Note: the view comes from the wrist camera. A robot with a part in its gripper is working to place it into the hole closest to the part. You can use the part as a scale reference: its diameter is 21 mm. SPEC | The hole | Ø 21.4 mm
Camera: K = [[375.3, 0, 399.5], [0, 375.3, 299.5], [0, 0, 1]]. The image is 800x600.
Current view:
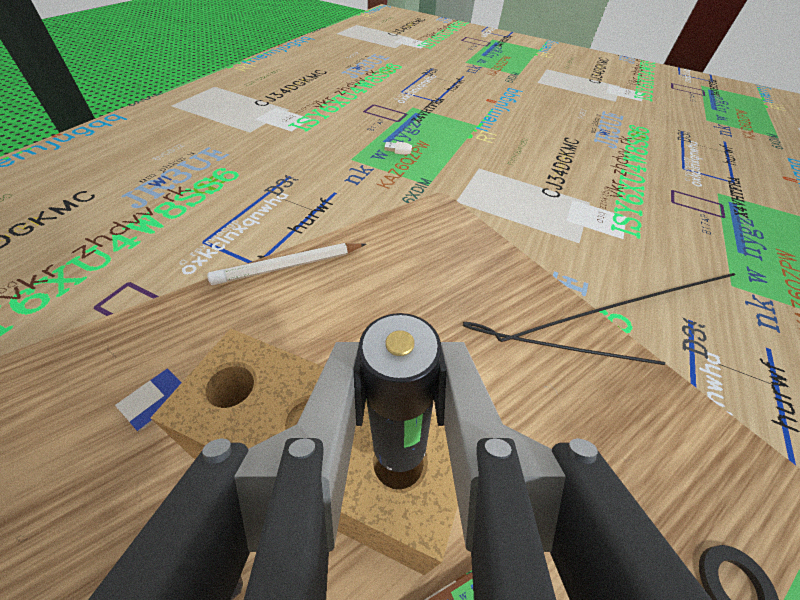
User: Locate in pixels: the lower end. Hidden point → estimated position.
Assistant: (399, 444)

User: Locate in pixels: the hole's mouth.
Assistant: (398, 460)

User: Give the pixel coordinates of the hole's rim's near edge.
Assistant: (393, 487)

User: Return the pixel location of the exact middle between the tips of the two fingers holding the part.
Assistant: (399, 368)

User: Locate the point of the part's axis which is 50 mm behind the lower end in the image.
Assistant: (399, 382)

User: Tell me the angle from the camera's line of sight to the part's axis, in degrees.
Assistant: 20°

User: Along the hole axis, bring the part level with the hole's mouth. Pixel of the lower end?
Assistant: (397, 456)

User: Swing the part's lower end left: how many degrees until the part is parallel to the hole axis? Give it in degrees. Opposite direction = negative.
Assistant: 4

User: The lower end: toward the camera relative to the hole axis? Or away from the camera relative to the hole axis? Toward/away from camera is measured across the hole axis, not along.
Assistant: away

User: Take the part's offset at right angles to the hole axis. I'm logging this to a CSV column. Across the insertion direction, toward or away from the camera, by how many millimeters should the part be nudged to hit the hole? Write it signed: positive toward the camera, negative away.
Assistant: 1.7
